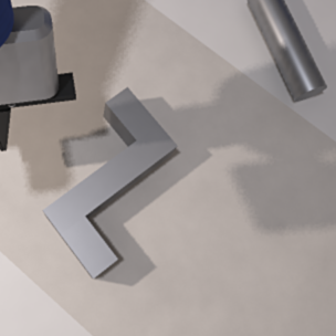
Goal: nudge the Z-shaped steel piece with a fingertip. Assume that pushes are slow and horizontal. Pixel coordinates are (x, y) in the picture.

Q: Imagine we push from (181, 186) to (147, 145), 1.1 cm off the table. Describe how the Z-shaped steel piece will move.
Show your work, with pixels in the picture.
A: In the picture, it goes mostly up.
The center of mass is at (110, 181).
The push's line passes right of the center of mass.
Pushing up, right of the center of mass, turns it counterclockwise.
Answer: It slides, and turns counterclockwise by about 20° (seen from above).
